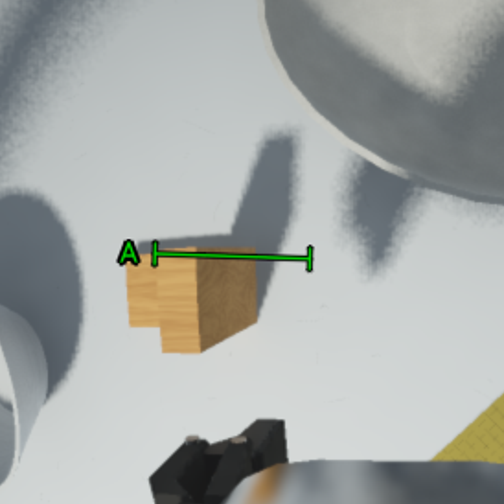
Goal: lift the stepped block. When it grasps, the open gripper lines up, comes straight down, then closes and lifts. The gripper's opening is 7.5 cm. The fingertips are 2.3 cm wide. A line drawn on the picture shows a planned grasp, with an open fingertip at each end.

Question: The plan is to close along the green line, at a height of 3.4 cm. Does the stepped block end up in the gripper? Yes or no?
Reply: Yes
